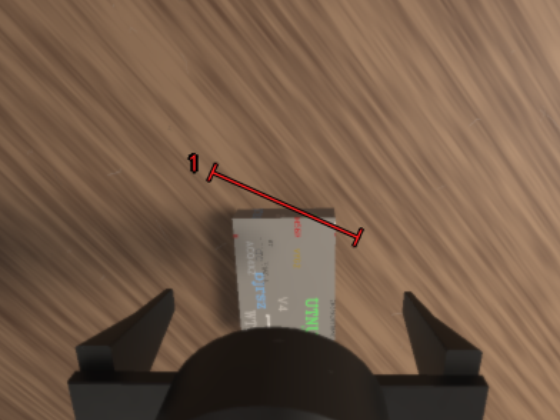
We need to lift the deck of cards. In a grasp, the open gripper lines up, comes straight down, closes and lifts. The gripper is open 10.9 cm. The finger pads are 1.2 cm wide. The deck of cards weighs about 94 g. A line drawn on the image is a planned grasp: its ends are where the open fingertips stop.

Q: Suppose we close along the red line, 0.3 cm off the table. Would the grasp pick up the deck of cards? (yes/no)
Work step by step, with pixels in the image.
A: Open fingertips: [212, 172] and [357, 237]
Way in: clear.
The fingers overlap it by 1.6 cm from their tips.
They meet a corner or a slope.
That's too steep for friction to hold.
Answer: no
